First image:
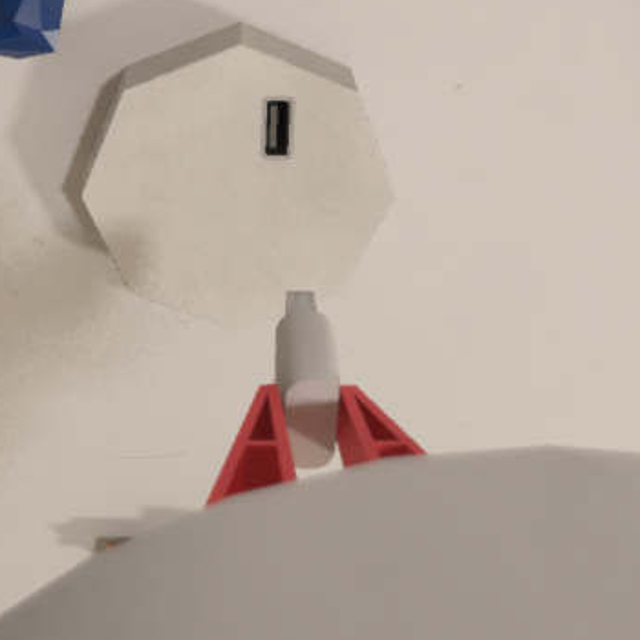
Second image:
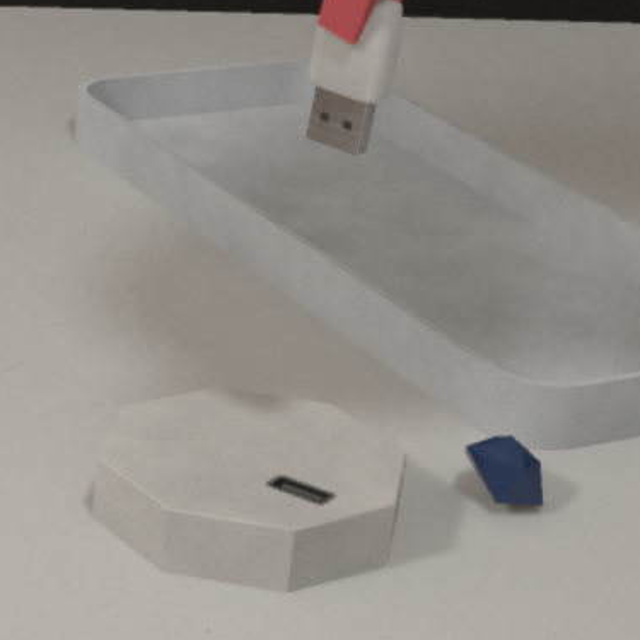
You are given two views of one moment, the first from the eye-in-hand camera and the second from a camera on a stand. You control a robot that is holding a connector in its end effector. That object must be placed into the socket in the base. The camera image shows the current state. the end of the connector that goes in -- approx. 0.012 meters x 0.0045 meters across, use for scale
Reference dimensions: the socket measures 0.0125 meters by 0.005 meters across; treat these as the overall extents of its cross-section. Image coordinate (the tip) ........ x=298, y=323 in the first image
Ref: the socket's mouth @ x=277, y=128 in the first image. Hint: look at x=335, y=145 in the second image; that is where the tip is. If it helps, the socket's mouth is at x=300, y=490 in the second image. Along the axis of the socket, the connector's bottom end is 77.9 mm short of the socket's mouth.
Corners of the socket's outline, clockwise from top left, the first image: x=267, y=100, x=290, y=100, x=288, y=155, x=265, y=154
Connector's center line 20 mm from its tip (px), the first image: x=305, y=385
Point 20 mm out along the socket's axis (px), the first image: x=281, y=166
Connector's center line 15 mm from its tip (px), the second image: x=350, y=75
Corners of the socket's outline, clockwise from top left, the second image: x=269, y=484, x=281, y=477, x=331, y=495, x=320, y=503
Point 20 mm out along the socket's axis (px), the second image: x=311, y=405
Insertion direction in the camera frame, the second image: [-0.06, 0.91, 0.42]
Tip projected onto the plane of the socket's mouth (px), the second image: x=293, y=488
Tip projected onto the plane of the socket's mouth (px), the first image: x=278, y=135
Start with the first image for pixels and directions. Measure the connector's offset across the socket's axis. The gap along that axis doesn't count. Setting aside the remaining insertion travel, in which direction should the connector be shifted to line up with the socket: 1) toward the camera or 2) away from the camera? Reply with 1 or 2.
1
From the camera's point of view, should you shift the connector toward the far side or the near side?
The near side
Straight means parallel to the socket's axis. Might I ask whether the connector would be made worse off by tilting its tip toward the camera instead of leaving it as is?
No
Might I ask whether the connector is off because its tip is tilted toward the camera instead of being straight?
No
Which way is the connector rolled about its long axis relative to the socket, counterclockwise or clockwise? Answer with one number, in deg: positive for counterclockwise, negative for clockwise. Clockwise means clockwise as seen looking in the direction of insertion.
0
